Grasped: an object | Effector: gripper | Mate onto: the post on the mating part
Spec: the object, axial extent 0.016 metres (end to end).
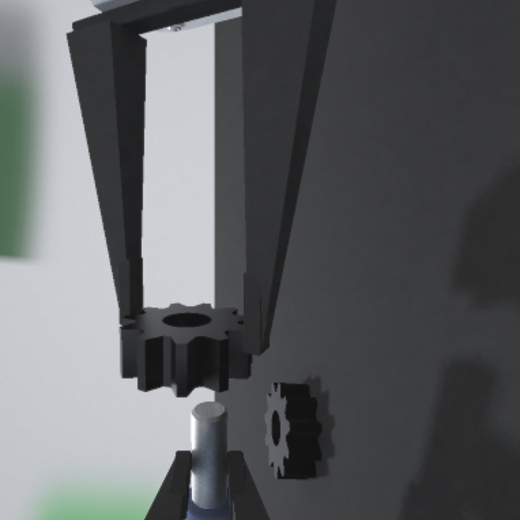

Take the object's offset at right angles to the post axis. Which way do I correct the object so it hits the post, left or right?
right
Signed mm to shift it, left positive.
-8 mm
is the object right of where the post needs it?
no
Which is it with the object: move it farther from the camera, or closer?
Move it farther from the camera, 9 mm.
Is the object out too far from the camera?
No
